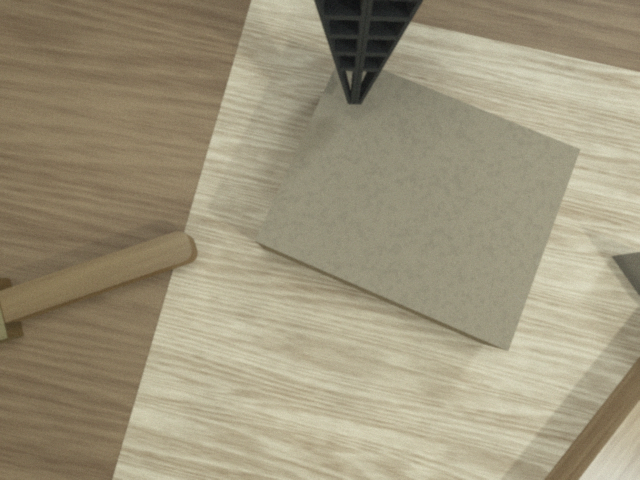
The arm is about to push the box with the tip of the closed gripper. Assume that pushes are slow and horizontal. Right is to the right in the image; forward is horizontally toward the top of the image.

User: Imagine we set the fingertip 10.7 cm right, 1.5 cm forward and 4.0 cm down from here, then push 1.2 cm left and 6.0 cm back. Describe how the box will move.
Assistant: It slides, and turns clockwise by about 20° (seen from above).
